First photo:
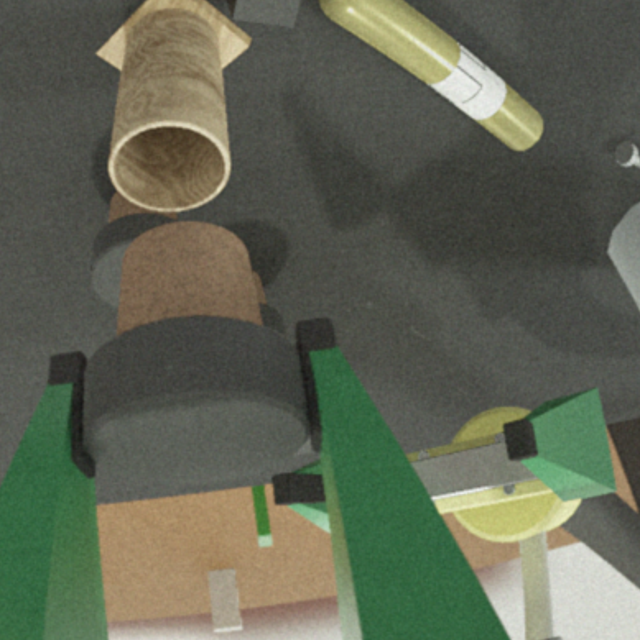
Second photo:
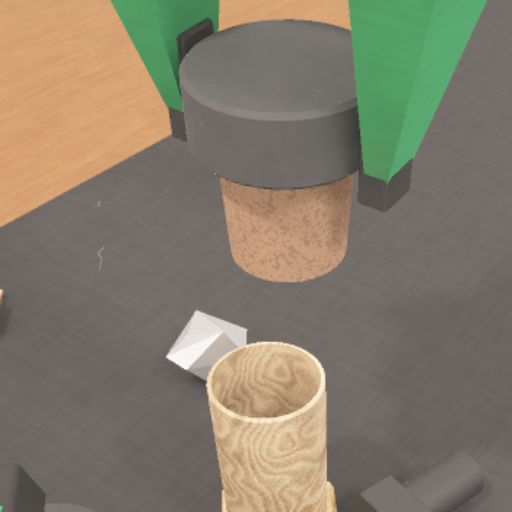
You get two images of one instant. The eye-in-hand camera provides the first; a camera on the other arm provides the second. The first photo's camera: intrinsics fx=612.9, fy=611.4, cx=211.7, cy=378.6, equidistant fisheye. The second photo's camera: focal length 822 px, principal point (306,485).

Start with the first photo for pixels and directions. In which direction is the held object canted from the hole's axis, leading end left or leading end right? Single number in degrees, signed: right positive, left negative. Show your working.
Leading end at (185,264)
30 mm back along its center line: (193,387)
If it were straight, that would be at (187,386)
The difference has a component of 6.3 px right
At about 5.3 px/mm, that's 6.3 / 5.3 = 1.2 mm
Its rear end leans asin(1.2 / 30) = 2° that way, so its leading end points left
So: -2
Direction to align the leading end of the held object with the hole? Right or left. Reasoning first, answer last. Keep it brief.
Leading end at (185,264), hole at (169,169)
Gap along the axis ≈ 39.9 mm
Pushed straight in, it lands at (184,148)
Its miss has a component of 15.0 px right
Scale that way ≈ 3.83 px/mm
Offset = 15.0 / 3.83 = 3.9 mm
So: Left
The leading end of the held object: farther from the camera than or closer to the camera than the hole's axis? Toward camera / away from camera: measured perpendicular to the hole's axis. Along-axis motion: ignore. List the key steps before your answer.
The first photo: leading end at (185,264), hole at (169,169)
The second photo: leading end at (288,245), hole at (266,379)
Let g be the gap along the axis, d the offset away from the first photo's camera, and s the offset to the right in the first photo
s ≈ 3.9 mm
In the first photo it looks 20.5 mm out along the axis: 0.65 g + 0.76 d - 0.01 s = 20.5
In the second photo it looks 30.8 mm out along the axis: 0.74 g - 0.44 d - 0.5 s = 30.8
Solving: g = 40.0 mm, d = -7.2 mm
So: Closer
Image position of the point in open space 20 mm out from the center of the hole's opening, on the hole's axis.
(168,222)
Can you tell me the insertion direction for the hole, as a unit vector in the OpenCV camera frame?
[-0.03, -0.87, 0.49]
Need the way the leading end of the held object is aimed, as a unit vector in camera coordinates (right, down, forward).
[-0.07, -0.87, 0.48]
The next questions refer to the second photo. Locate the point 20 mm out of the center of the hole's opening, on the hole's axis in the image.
(260,320)
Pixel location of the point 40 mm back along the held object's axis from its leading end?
(283,75)
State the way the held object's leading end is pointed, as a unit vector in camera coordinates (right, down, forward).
[0.01, 0.62, 0.79]
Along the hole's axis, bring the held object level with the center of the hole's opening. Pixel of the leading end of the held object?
(295,372)
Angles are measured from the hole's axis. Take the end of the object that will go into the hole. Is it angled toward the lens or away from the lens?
Away from the lens
